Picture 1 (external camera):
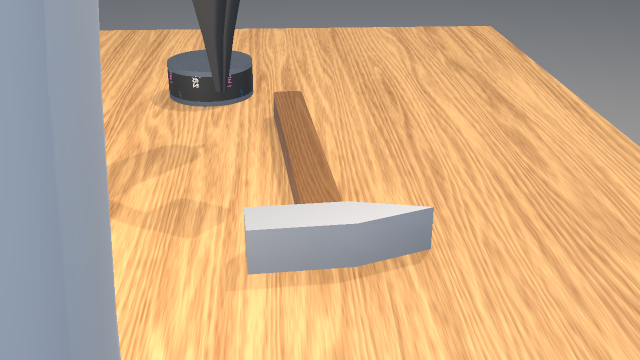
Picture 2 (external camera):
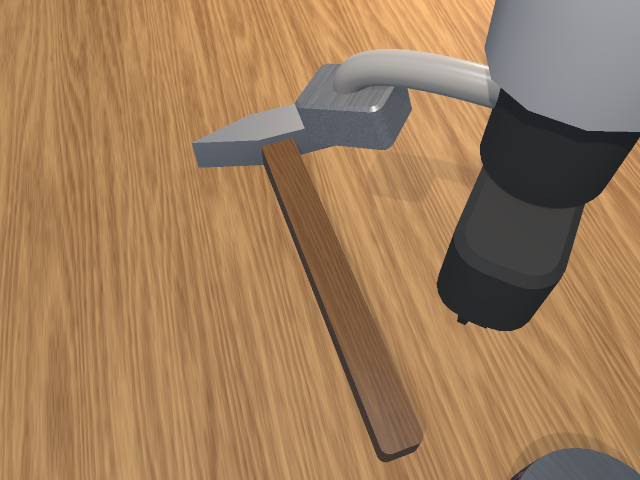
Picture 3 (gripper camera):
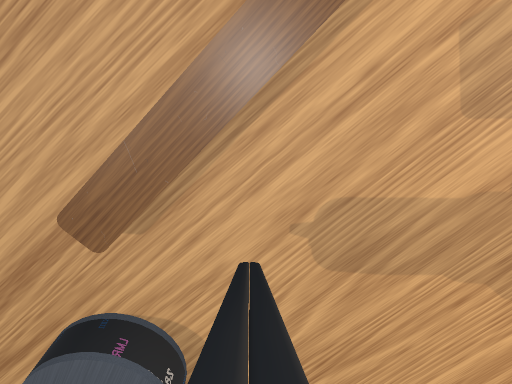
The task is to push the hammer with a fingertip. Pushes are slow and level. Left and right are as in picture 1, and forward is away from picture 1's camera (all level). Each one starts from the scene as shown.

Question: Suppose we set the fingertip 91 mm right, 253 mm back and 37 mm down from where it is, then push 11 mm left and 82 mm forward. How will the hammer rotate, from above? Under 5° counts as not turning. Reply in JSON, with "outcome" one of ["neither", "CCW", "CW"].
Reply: {"outcome": "neither"}

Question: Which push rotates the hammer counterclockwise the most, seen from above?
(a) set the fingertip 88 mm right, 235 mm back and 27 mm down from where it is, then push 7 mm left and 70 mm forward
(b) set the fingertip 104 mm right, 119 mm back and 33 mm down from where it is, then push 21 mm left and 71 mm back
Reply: (b)

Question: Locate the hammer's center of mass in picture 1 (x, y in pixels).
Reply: (319, 222)

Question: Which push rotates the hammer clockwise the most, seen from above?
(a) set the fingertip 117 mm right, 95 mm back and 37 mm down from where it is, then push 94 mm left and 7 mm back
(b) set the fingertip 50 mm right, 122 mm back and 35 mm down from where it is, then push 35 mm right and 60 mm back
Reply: (b)

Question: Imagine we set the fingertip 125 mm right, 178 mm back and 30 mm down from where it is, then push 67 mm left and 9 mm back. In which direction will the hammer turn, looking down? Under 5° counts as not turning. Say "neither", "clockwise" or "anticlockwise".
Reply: neither

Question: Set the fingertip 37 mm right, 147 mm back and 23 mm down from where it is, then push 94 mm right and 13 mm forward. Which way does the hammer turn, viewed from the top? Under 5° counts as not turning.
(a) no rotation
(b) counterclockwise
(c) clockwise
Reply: c

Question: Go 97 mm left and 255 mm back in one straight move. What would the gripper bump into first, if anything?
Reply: Nothing

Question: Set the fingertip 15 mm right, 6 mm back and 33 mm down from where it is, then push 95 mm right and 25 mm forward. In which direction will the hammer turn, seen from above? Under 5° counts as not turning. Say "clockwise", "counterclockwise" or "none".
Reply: clockwise

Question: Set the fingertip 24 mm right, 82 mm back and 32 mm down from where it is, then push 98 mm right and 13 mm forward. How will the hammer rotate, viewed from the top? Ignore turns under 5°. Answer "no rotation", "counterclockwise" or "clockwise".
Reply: clockwise

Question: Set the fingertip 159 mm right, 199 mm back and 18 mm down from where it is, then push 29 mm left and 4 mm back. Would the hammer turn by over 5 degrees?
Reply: No

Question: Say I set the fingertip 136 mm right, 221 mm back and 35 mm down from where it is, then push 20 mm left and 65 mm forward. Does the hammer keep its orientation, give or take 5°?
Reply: No.

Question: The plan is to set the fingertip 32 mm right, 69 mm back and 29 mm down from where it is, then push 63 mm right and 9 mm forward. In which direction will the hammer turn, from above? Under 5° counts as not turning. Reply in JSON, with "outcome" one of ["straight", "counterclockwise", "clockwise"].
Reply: {"outcome": "clockwise"}

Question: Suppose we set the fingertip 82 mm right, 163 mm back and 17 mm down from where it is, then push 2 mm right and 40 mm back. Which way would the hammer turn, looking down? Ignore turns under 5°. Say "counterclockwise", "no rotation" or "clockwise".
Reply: no rotation

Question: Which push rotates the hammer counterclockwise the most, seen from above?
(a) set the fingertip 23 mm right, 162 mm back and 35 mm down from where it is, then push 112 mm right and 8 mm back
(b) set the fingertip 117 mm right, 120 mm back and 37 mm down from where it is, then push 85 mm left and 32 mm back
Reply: (b)
